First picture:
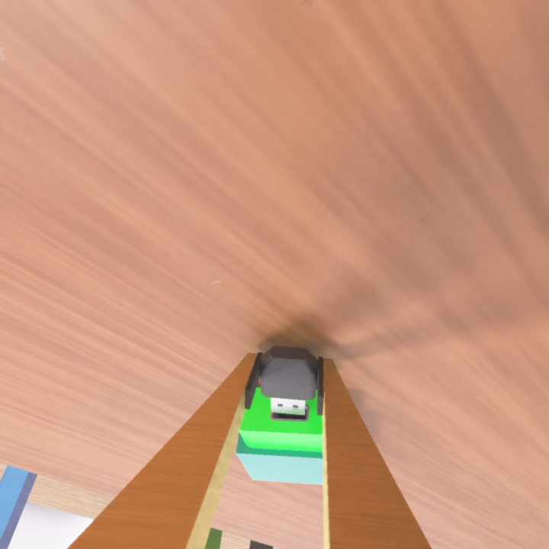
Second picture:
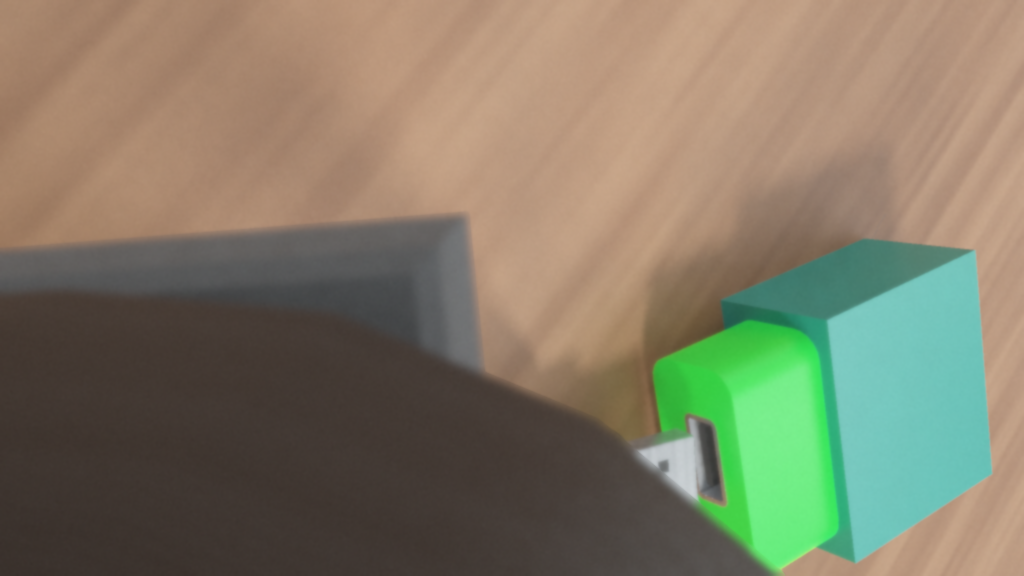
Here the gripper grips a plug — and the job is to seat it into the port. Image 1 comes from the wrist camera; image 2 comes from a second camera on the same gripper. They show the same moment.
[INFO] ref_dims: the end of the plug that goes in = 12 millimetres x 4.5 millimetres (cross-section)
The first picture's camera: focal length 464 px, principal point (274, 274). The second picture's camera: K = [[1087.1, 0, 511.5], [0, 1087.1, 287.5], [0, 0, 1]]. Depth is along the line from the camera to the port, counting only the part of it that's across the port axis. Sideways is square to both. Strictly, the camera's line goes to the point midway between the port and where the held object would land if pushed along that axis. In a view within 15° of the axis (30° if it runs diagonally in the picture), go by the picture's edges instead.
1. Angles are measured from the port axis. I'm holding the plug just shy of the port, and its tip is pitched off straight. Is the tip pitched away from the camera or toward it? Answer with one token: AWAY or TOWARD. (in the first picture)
TOWARD
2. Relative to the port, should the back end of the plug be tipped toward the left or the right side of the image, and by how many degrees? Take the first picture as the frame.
Toward the left side, 9 degrees
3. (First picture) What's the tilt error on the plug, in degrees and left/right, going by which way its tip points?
9° left
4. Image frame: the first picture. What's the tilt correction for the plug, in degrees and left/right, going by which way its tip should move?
9° right
